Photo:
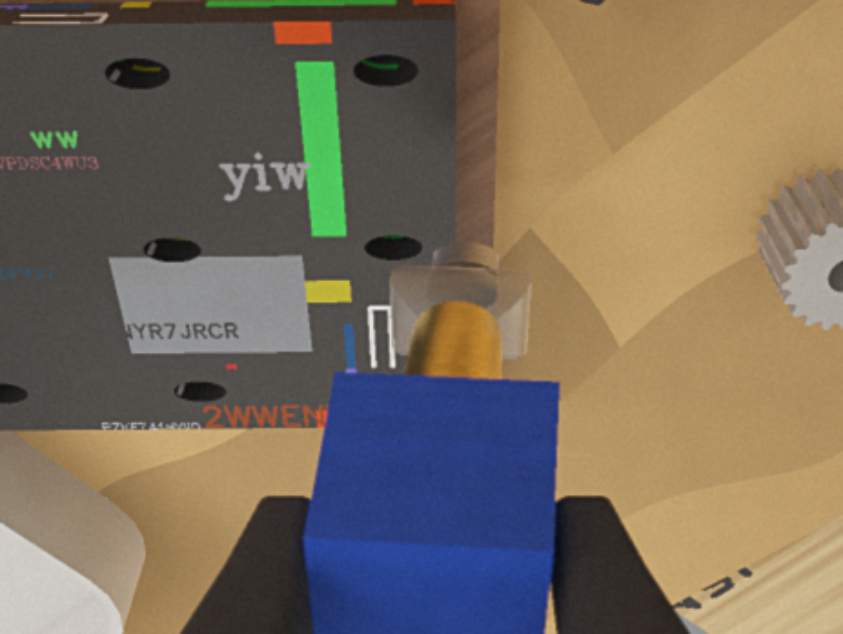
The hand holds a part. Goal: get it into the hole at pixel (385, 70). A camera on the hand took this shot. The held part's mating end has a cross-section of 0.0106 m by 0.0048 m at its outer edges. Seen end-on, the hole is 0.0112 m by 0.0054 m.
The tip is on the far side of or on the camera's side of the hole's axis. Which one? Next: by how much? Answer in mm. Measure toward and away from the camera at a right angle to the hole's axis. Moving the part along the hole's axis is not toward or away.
20.0 mm to the far side
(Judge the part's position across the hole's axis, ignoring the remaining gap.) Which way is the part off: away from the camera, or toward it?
away
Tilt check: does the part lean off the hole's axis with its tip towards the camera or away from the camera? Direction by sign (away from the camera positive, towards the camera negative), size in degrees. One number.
+1.8
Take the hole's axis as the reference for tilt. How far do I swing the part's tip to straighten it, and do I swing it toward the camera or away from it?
1.8°, toward the camera
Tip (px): [466, 255]
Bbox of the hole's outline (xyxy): [353, 54, 418, 86]
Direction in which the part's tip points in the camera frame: [0.08, -0.60, 0.79]
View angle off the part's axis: 27.5°
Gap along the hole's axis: 26.6 mm
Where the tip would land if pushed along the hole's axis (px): [462, 182]
